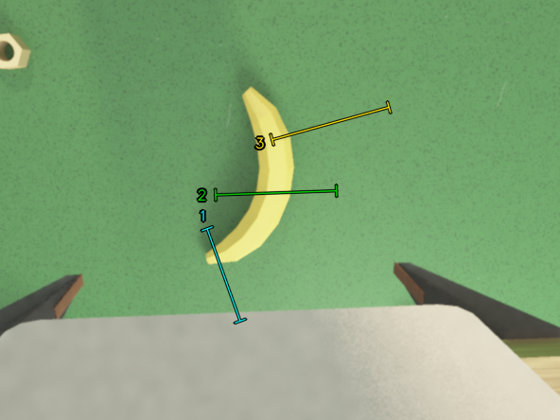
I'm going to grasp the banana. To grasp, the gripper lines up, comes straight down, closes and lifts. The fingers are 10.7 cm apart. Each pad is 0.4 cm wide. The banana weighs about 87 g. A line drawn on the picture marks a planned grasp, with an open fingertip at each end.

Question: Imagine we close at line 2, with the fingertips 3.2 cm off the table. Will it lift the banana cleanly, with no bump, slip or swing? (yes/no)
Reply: no
